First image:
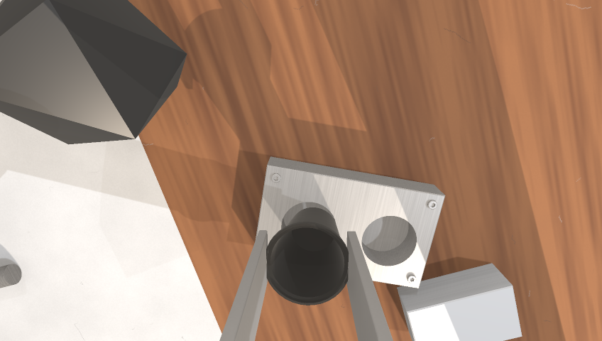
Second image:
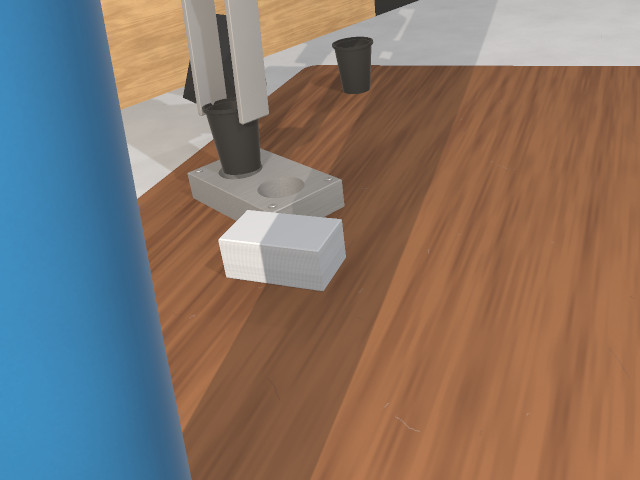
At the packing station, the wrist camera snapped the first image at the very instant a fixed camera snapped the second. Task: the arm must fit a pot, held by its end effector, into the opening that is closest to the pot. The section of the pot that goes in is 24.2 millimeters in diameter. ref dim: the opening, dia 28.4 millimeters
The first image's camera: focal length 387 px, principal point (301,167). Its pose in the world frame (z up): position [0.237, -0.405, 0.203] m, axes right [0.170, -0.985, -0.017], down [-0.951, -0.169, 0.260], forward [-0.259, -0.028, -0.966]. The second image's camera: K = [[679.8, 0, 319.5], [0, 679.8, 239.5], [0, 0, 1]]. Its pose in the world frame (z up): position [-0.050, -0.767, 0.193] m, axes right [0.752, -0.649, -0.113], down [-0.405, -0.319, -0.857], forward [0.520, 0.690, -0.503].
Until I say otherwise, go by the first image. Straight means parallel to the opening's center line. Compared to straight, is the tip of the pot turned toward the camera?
No
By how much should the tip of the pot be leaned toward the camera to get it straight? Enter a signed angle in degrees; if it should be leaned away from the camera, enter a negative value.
5°
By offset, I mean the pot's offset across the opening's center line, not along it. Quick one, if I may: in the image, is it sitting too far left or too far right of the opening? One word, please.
right
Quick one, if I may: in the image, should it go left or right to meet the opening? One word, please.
left
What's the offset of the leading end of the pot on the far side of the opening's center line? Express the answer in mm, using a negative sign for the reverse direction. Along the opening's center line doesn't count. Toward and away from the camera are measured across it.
0.6
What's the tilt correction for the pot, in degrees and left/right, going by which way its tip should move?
4° left
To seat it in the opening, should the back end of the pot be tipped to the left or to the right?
right
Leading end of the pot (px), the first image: (313,230)
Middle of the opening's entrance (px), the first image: (308,227)
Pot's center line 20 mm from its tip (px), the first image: (310,244)
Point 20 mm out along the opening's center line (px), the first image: (308,245)
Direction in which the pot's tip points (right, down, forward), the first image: [0.09, -0.18, 0.98]
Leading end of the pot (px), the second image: (242,168)
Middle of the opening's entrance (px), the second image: (240,169)
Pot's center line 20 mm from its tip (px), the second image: (236,138)
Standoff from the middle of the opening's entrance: 1.4 mm
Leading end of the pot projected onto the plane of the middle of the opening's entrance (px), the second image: (242,170)
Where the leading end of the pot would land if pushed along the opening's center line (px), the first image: (313,228)
